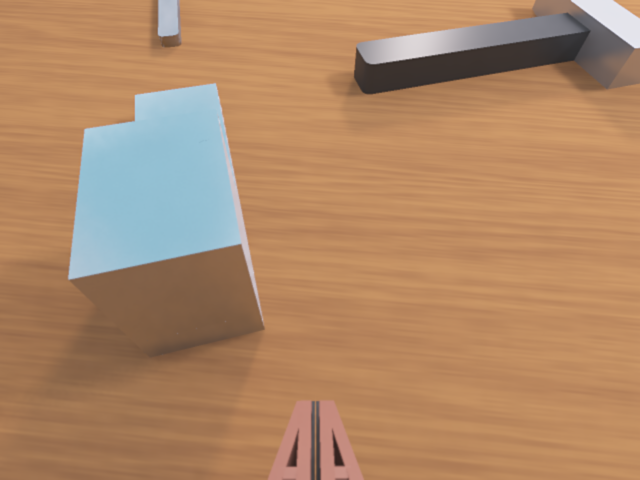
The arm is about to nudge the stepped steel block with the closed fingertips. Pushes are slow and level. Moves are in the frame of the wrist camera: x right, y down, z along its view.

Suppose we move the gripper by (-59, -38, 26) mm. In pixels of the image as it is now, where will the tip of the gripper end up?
(118, 249)

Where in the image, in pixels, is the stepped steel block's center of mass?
(183, 208)

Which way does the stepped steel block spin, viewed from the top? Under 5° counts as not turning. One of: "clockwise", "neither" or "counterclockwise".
clockwise

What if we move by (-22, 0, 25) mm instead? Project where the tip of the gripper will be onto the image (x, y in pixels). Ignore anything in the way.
(241, 377)
